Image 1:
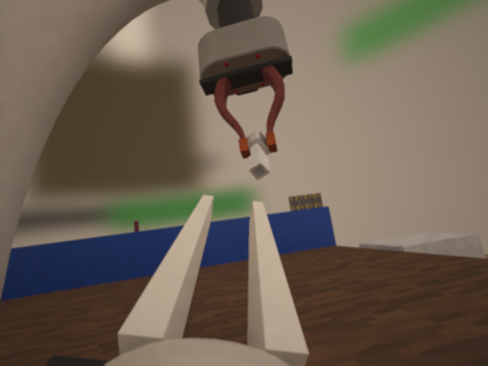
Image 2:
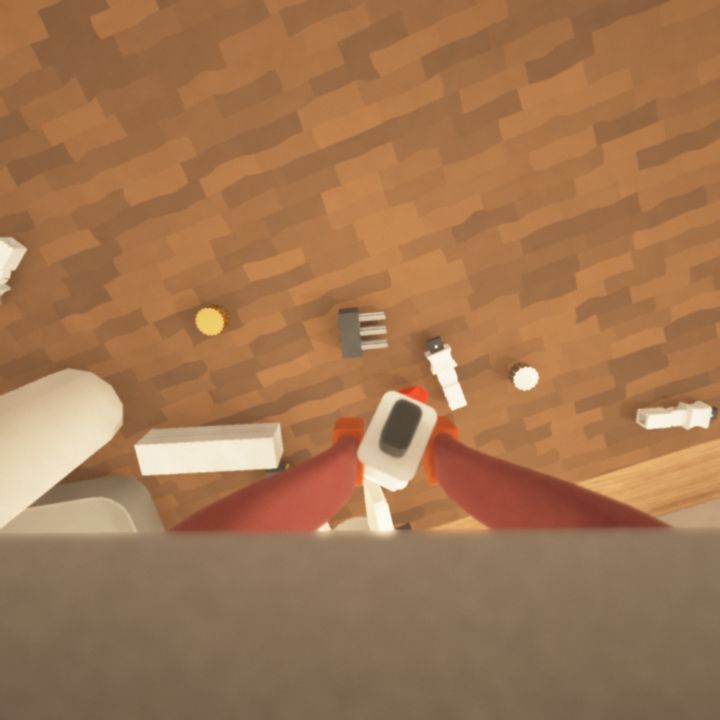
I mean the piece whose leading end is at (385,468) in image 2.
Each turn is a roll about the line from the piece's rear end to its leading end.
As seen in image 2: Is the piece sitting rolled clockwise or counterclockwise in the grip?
clockwise
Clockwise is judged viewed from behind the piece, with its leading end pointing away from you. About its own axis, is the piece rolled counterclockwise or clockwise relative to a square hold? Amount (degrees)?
26° clockwise
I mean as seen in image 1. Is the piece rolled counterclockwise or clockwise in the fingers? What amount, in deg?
26° counterclockwise
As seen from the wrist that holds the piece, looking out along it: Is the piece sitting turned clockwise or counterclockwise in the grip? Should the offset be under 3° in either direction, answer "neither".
clockwise
